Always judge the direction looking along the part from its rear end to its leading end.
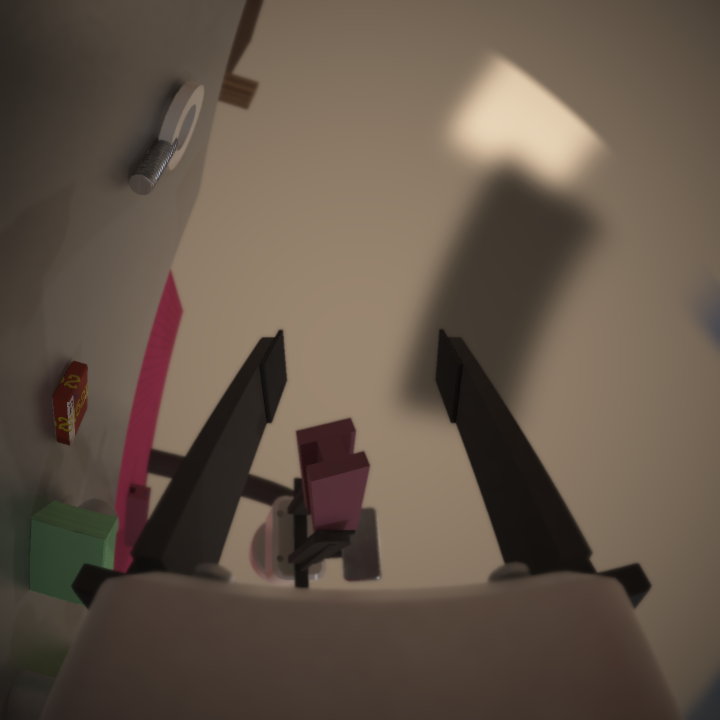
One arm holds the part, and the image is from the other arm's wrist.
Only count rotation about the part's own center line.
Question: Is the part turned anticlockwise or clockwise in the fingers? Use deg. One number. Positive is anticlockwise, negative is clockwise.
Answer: -15.3

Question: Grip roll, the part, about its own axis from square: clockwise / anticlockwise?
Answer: Clockwise
